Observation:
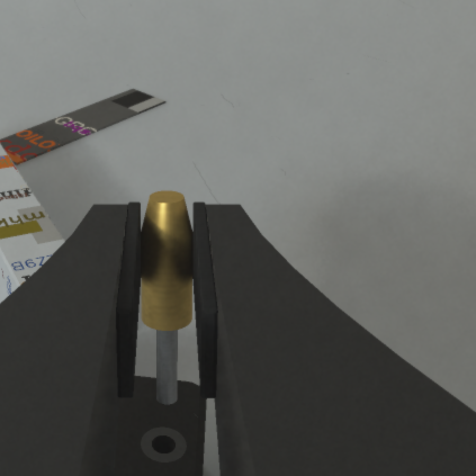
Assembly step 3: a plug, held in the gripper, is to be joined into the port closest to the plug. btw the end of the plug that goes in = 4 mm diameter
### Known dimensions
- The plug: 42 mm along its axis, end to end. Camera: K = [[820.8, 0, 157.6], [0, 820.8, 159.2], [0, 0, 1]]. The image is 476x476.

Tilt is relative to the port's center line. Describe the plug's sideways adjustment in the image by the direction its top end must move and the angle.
Right, 4°
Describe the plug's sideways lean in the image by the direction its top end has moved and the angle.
Left, 4°
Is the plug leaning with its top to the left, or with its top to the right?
Top to the left
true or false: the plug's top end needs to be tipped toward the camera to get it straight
true
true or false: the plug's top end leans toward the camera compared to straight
false
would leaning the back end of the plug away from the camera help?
no
